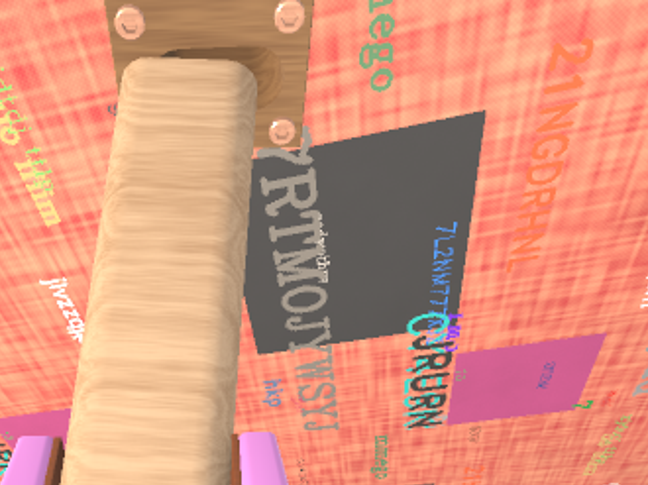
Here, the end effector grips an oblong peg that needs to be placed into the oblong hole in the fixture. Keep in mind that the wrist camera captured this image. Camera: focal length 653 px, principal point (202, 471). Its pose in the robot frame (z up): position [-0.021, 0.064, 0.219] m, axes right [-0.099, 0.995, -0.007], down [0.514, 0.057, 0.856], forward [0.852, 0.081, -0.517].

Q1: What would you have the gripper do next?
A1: Swing the oblong peg's rear end 4.0° right and 13.3° towards the camera, pivoting on its tip. Shift the oblong peg 7 mm right and 2 mm away from the camera. Then slide it straight in.
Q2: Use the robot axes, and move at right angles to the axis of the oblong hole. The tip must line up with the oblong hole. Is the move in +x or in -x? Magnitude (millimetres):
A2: 2 mm +x
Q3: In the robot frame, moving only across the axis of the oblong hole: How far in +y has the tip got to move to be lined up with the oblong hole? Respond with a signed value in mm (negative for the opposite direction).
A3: 7
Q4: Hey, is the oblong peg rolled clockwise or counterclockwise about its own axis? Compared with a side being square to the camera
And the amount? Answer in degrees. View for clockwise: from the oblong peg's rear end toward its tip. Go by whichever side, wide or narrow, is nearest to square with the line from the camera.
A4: 8.0° counterclockwise
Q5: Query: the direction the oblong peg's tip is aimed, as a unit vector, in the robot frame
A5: [-0.23, 0.05, -0.97]
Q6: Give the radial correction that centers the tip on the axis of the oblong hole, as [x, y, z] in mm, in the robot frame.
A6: [1.7, 6.9, 0.0]
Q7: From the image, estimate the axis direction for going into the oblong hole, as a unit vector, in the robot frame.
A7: [0.00, 0.00, -1.00]
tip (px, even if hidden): (189, 82)
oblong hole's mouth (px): (217, 80)
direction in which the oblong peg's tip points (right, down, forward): [0.08, -0.95, 0.31]
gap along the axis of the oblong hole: 6 mm
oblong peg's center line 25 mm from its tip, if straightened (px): (188, 144)
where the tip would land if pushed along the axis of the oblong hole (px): (190, 70)
